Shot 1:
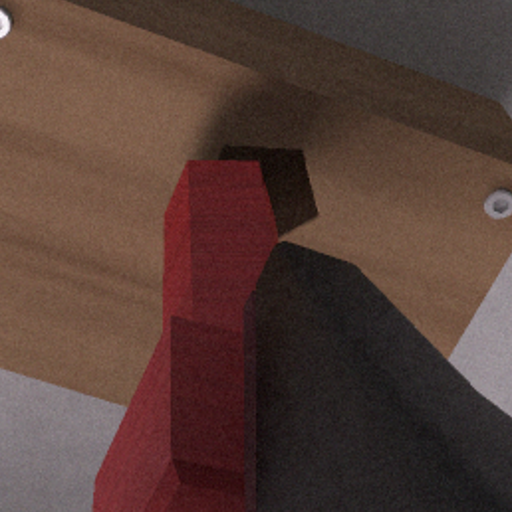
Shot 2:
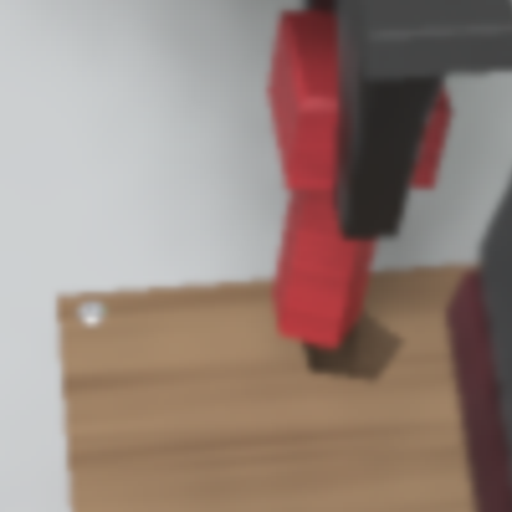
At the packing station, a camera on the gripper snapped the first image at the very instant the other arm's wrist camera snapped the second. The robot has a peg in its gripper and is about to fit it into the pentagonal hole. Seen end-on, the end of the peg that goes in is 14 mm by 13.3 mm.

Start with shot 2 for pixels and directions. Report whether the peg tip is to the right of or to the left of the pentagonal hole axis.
left

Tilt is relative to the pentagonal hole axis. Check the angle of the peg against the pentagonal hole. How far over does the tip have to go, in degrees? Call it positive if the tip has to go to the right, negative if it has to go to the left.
+6.5°

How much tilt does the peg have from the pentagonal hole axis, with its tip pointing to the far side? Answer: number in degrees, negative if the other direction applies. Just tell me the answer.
2.5

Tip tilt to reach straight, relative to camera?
2.5° toward the camera.

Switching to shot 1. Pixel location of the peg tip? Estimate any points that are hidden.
(220, 196)

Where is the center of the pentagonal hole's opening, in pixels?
(259, 195)

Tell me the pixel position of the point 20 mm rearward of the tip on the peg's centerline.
(229, 304)

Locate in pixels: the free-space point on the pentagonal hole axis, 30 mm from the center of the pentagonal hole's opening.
(265, 338)

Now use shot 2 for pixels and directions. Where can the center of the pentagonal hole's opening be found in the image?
(349, 344)

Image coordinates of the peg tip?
(313, 318)

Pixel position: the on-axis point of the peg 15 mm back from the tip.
(327, 247)

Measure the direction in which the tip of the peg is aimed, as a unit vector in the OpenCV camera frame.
[-0.12, 0.75, 0.65]

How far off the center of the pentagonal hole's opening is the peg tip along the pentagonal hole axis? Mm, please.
5.5 mm

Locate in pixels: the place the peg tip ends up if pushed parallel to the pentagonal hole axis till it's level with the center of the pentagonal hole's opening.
(312, 343)

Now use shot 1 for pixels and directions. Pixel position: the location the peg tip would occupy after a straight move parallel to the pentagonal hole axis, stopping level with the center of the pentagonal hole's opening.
(220, 176)

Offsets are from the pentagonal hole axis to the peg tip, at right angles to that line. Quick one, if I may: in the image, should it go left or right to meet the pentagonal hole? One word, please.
right

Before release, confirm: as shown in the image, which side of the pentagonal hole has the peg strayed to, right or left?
Left
